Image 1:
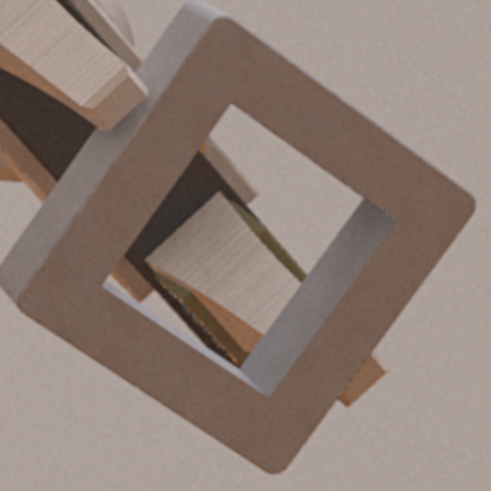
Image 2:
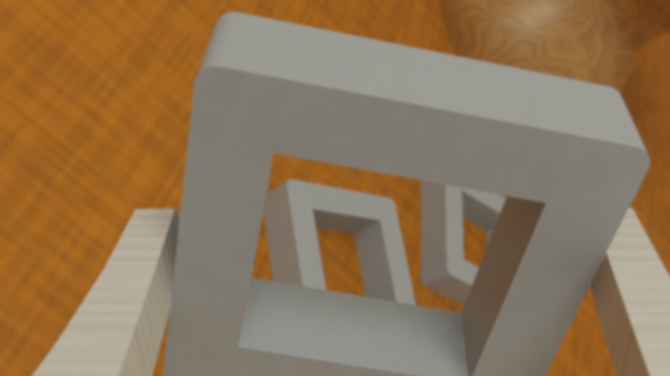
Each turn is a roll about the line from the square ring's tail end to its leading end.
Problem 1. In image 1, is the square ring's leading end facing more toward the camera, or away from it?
toward
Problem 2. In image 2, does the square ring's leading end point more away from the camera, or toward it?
away
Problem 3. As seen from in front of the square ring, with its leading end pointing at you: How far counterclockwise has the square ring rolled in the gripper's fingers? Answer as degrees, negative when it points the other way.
13
